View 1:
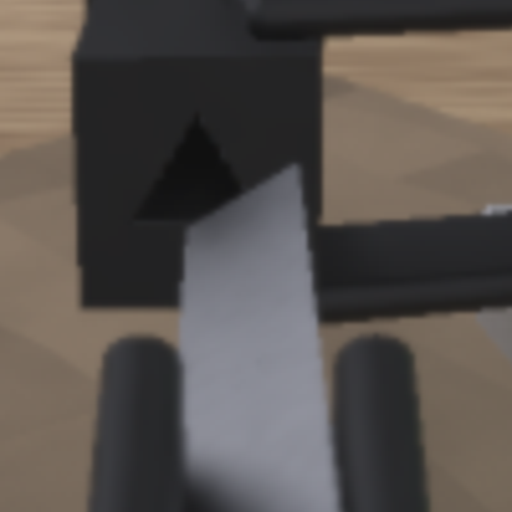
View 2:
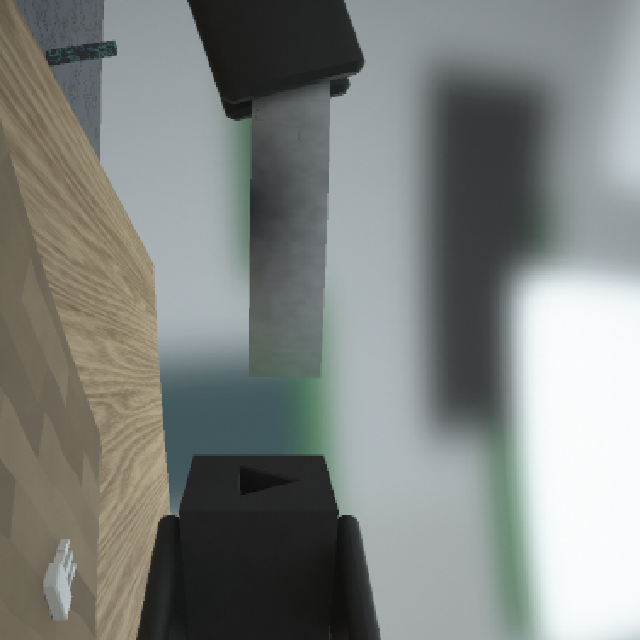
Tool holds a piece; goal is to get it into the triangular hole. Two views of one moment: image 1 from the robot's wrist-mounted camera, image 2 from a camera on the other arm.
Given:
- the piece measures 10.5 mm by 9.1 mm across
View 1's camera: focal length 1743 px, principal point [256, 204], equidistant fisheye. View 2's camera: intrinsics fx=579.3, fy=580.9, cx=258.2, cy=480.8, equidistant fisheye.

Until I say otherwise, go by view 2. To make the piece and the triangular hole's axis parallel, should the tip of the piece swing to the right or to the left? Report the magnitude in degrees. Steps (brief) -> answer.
Tip at [283, 372]
30 mm back along its center line: [288, 168]
If it were straight, that would be at [284, 168]
The difference has a component of 3.4 px to the right
At about 7.19 px/mm, that's 3.4 / 7.19 = 0.5 mm
Its tail end leans asin(0.5 / 30) = 1° that way, so its tip points to the left
=> Right, 1 degree

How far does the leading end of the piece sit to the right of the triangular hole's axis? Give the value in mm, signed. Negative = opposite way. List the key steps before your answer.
Tip at [283, 372], triangular hole at [258, 479]
Gap along the axis ≈ 20.4 mm
Pushed straight in, it lands at [281, 495]
Its miss has a component of 22.6 px to the right
Scale that way ≈ 5.99 px/mm
Offset = 22.6 / 5.99 = 3.8 mm
=> 3.8

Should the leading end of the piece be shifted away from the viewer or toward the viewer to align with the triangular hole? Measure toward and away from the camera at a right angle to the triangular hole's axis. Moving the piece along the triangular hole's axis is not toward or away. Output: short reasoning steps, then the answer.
View 2: tip at [283, 372], triangular hole at [258, 479]
View 1: tip at [261, 225], triangular hole at [197, 186]
Let g be the gap along the axis, d the offset away from view 2's camera, and s the offset to the right in view 2
s ≈ 3.8 mm
In view 2 it looks 16.0 mm out along the axis: 0.91 g + 0.42 d - 0.01 s = 16.0
In view 1 it looks 5.4 mm across the axis (right is positive): -1.0 d - 0.07 s = 5.4
Solving: g = 20.2 mm, d = -5.7 mm
=> Away

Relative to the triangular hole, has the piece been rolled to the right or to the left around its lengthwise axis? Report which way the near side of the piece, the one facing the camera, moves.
Left
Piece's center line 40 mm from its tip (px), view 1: [272, 449]
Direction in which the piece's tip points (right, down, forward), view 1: [-0.01, -0.32, 0.95]
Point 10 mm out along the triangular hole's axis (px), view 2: [258, 424]
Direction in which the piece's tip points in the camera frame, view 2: [-0.02, 0.90, 0.43]
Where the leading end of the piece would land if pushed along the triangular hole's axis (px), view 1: [260, 148]

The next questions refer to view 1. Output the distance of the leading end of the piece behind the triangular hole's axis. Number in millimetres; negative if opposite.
-3.9

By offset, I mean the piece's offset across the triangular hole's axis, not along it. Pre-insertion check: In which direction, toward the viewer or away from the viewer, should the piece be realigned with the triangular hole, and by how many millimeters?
Away from the viewer, 3.9 mm
